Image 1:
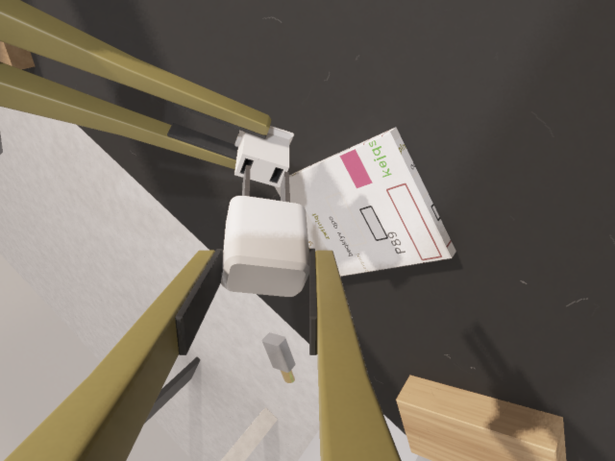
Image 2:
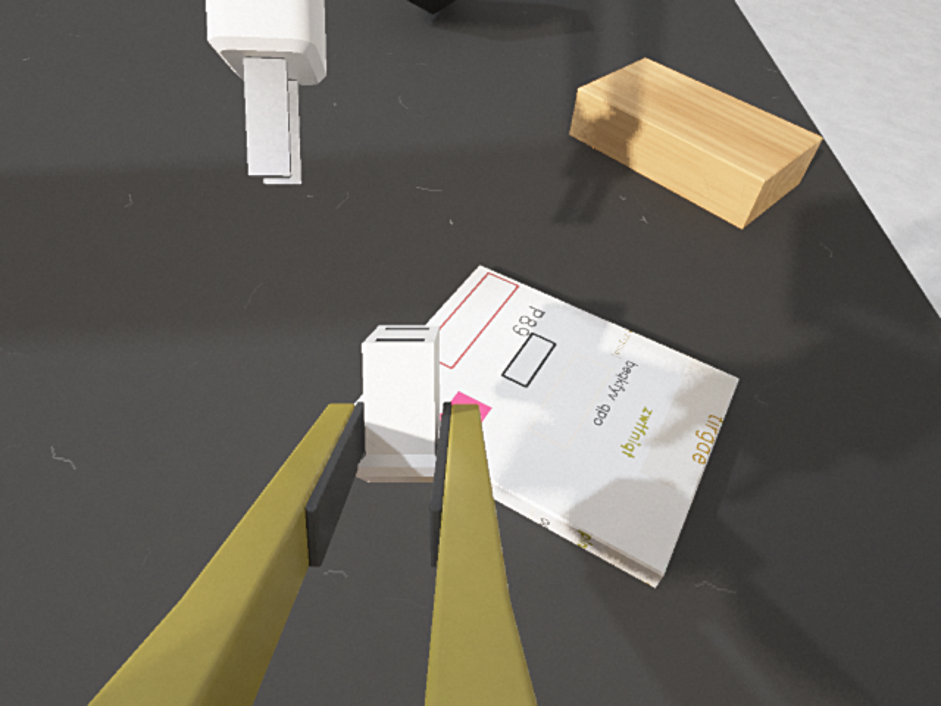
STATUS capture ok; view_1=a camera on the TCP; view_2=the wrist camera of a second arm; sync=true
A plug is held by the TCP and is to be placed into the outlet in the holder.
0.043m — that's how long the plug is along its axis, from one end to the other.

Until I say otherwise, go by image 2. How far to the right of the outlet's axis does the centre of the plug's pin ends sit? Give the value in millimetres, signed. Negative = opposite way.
-20.7

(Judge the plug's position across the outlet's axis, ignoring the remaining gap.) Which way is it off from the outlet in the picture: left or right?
Left

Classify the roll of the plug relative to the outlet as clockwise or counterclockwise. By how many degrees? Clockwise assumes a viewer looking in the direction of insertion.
7° counterclockwise

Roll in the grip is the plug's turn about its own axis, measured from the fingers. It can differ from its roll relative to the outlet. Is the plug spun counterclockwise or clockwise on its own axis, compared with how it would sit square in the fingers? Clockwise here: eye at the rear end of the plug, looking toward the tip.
clockwise
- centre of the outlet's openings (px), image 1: [261, 171]
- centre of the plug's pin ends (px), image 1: [265, 175]
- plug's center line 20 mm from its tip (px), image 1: [265, 219]
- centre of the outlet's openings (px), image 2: [404, 333]
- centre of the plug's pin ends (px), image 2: [277, 182]
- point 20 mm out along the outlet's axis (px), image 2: [402, 220]
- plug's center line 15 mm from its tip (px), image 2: [273, 88]
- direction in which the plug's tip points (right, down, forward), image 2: [0.00, 0.99, 0.13]
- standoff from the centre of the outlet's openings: 26.3 mm
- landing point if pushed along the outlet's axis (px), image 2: [285, 337]
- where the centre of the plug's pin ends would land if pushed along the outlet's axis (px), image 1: [268, 129]

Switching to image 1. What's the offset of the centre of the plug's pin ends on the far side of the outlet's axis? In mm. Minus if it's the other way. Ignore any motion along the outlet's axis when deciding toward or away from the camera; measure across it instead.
-20.6

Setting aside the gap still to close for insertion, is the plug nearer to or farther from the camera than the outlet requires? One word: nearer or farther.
nearer

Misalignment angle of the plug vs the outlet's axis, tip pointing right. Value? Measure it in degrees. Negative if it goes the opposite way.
-2

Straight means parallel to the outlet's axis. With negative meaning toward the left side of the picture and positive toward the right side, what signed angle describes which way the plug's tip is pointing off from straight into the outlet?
-2°
